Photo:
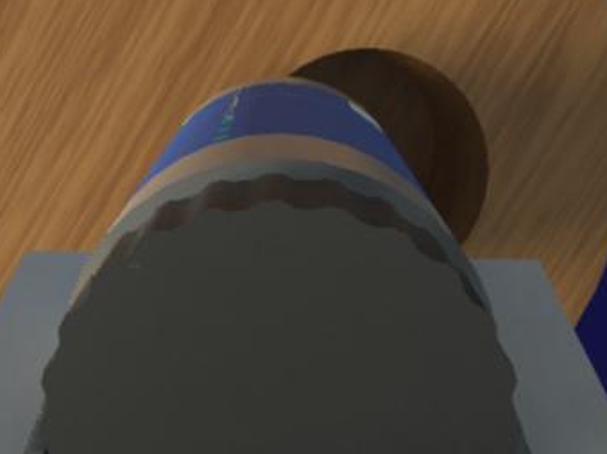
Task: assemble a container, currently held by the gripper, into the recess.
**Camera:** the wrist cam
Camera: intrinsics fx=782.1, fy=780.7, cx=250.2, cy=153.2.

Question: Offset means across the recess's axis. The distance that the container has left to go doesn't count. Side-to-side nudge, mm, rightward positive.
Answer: 21.3 mm
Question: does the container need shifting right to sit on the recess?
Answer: yes
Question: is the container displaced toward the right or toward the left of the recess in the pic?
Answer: toward the left
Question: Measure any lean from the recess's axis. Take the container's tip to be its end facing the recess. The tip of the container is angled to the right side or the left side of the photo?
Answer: It is angled to the right side.
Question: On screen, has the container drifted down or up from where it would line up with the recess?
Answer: Down
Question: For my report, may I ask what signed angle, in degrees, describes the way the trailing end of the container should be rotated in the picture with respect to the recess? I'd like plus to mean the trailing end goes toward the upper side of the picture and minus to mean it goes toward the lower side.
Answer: +3°
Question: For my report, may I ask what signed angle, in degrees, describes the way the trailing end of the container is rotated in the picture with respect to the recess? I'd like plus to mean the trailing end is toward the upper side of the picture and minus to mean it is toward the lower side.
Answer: -3°
